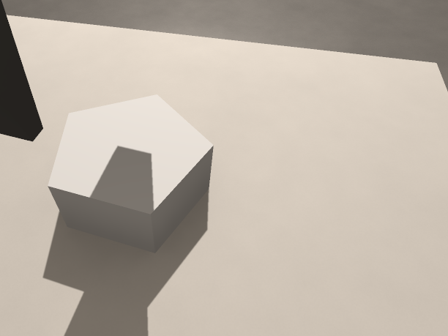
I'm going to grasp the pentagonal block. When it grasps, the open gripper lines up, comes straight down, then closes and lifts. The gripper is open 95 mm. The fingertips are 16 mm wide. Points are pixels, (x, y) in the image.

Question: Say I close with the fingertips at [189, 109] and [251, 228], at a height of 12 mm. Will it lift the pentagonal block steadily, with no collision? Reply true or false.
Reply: false
